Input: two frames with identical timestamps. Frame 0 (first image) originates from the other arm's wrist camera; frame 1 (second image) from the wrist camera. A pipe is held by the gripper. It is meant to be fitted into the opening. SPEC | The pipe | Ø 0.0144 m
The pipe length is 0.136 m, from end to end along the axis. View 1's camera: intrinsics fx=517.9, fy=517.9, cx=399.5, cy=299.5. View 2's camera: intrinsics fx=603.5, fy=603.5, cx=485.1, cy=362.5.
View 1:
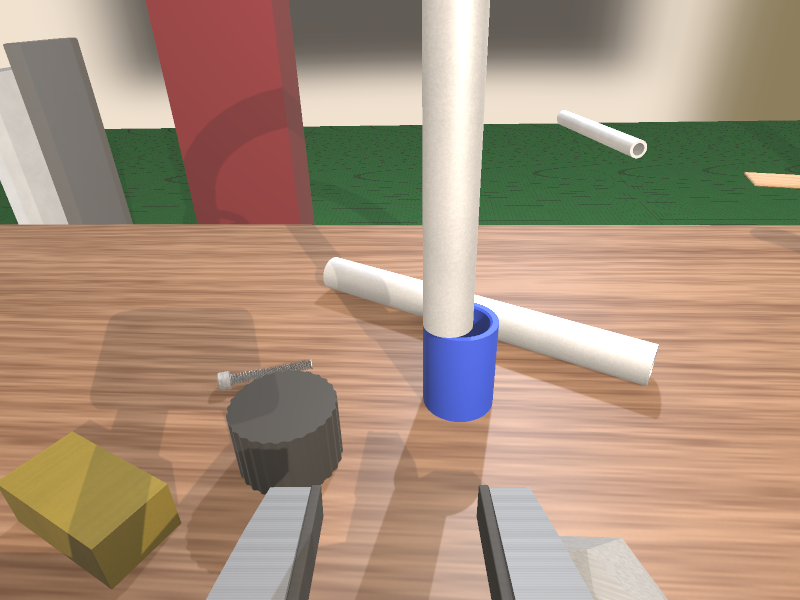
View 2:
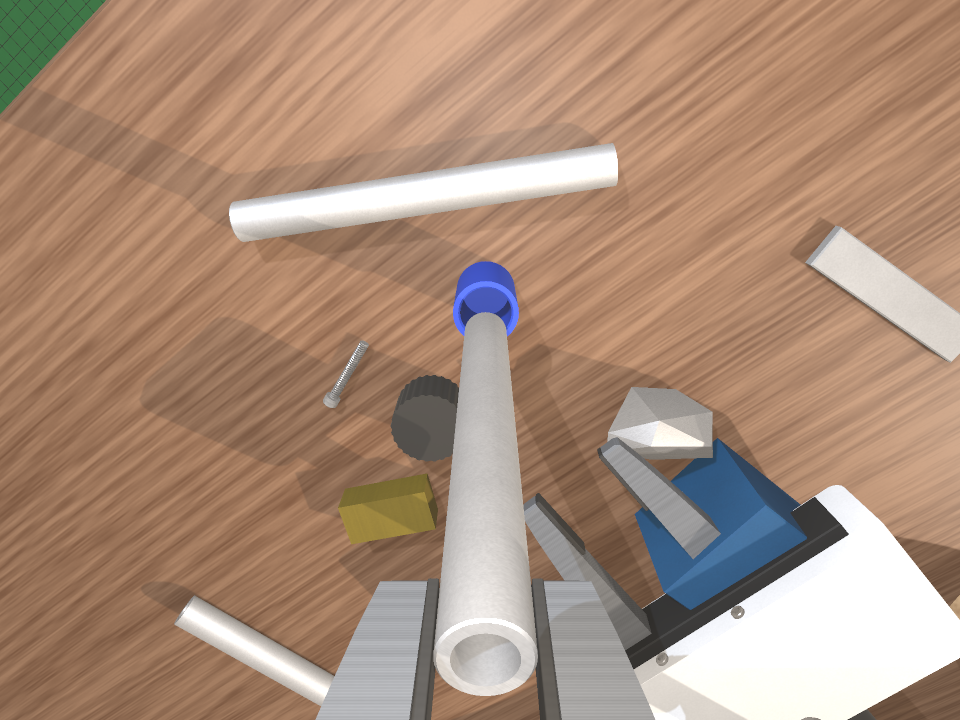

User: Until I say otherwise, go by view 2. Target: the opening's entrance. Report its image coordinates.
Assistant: [485, 313]
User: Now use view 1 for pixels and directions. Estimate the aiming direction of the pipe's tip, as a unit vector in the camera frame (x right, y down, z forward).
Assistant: [0.03, 0.87, 0.50]
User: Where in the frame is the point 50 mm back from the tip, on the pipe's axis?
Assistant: [452, 149]
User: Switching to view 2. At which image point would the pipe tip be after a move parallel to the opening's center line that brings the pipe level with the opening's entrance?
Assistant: [485, 330]
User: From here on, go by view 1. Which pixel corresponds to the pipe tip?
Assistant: [447, 323]
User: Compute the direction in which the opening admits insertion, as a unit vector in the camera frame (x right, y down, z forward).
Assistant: [0.03, 0.87, 0.50]
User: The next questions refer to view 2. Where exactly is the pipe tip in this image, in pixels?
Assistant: [485, 332]
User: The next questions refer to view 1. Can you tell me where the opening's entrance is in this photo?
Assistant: [460, 319]
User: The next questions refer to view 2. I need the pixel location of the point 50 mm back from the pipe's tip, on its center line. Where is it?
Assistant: [485, 393]
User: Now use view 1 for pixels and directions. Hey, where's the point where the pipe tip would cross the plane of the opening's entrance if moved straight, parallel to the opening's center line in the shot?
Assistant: [447, 328]
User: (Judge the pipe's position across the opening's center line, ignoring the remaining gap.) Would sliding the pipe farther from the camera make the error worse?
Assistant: No
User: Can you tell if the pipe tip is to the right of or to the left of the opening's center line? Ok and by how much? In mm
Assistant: left, 3.7 mm
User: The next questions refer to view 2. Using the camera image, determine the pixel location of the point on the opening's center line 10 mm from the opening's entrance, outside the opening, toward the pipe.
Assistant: [485, 322]
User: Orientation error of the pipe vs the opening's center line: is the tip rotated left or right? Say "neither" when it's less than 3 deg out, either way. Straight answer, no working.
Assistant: neither
